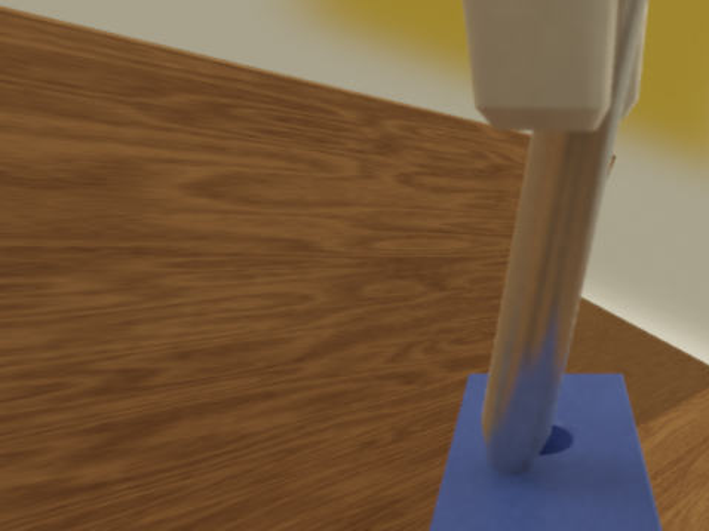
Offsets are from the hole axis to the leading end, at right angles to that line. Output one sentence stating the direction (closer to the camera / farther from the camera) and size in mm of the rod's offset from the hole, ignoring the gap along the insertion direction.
The rod is 6.3 mm closer to the camera.

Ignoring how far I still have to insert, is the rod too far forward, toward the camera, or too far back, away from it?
It's too far forward.

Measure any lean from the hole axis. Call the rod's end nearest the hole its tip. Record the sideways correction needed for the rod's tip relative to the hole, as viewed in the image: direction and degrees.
Right, 9°

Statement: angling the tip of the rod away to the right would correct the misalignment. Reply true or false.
true

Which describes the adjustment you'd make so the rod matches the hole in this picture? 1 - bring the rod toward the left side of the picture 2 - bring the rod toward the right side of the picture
2

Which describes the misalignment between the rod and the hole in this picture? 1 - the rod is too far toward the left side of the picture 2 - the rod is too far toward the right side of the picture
1

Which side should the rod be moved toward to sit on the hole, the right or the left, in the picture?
right

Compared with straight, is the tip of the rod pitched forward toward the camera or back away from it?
The tip is pitched back away from the camera.

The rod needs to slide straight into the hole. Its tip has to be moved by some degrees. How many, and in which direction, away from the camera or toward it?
20 degrees, toward the camera.

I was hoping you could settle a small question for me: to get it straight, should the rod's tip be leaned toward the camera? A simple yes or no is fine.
Yes
